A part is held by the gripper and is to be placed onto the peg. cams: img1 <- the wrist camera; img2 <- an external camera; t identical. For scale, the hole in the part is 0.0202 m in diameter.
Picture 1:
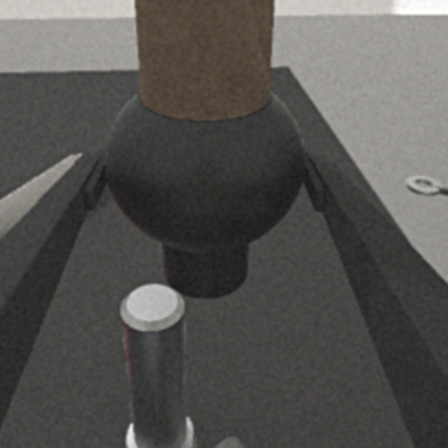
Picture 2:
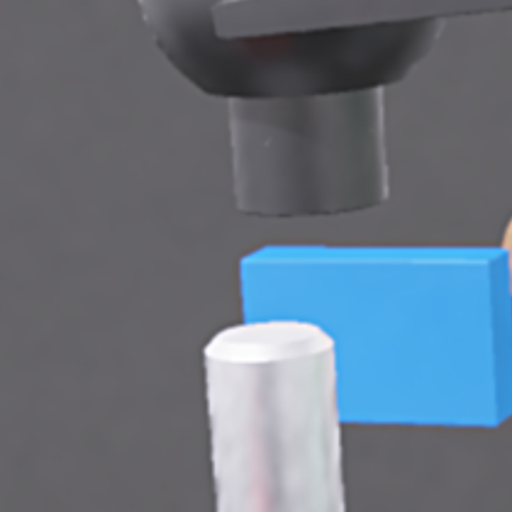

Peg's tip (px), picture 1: (152, 302)
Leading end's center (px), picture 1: (205, 270)
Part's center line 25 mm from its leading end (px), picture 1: (205, 195)
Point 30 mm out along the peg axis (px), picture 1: (147, 221)
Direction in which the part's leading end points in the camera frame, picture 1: [0.00, 0.88, 0.48]
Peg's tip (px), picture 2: (268, 333)
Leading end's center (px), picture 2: (312, 202)
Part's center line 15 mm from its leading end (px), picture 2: (305, 106)
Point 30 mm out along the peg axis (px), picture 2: (254, 138)
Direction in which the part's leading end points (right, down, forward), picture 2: [0.07, 0.95, 0.29]
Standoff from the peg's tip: 17.3 mm
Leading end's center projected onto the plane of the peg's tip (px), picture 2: (319, 310)
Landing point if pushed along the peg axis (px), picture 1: (205, 314)
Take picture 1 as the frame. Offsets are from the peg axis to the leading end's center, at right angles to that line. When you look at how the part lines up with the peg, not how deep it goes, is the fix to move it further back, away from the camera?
Yes
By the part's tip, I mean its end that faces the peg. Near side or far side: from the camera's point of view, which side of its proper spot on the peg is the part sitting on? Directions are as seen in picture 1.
Near side
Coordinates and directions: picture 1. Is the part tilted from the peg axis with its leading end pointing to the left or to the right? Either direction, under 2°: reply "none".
none
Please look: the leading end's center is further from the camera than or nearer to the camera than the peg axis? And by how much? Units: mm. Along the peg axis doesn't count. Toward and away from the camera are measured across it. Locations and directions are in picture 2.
15.1 mm further
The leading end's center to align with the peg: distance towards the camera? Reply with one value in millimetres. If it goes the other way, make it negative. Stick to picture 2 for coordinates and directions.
+15.1
